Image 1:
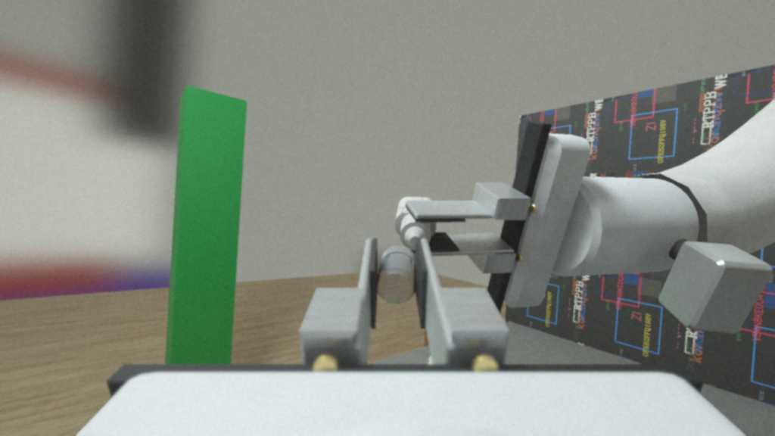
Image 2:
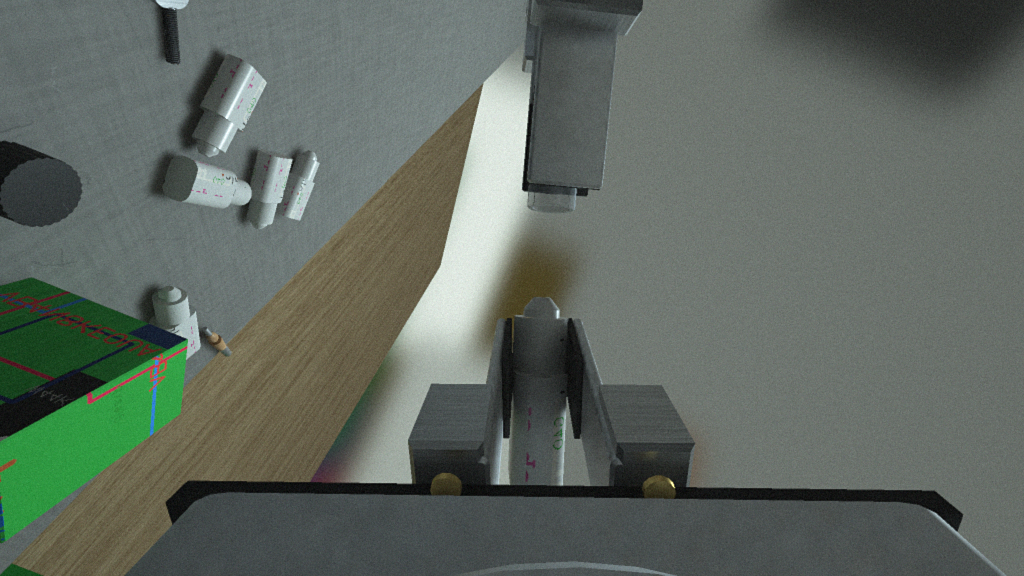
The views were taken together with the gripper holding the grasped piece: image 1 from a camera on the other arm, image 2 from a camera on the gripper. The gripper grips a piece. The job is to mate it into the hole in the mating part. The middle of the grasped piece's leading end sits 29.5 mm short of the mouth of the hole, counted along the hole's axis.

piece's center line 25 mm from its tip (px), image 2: (538, 376)
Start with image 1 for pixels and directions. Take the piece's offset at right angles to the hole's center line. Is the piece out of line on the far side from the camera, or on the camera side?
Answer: On the far side from the camera, 1 mm.
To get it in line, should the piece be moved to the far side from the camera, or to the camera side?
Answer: To the camera side, 1 mm.
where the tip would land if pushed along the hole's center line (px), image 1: (414, 264)
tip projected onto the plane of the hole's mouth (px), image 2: (549, 204)
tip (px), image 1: (415, 240)
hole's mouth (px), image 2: (550, 209)
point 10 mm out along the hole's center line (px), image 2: (548, 238)
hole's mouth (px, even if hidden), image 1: (398, 261)
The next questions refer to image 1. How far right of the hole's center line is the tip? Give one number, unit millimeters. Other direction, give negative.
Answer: 7
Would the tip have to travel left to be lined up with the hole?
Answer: yes
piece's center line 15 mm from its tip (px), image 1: (415, 230)
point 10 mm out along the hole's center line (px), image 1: (400, 252)
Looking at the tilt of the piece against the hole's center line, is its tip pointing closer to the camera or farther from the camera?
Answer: farther
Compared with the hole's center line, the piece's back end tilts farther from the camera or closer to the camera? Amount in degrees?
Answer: 1.8 degrees closer
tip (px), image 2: (542, 297)
